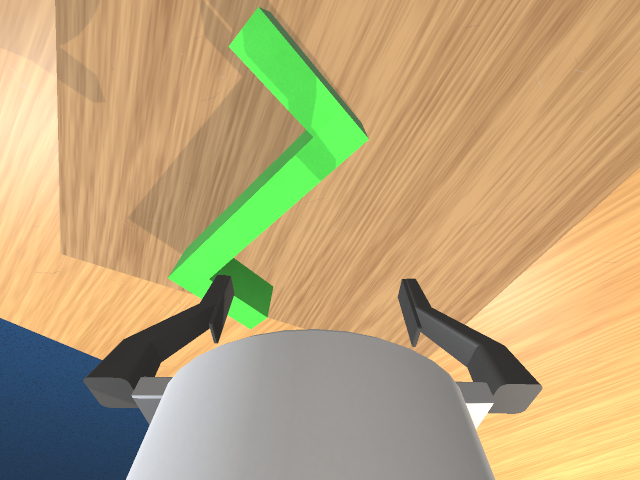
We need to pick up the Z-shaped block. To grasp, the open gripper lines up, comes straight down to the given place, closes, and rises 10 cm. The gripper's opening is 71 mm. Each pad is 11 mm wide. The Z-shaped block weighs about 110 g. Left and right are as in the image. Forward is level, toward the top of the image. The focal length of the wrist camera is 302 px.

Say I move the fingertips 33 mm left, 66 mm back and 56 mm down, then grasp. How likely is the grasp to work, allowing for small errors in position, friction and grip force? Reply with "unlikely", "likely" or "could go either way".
could go either way

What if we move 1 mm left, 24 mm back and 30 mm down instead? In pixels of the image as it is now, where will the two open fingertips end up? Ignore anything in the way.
(251, 279) and (380, 281)

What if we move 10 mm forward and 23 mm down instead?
(241, 234) and (392, 237)
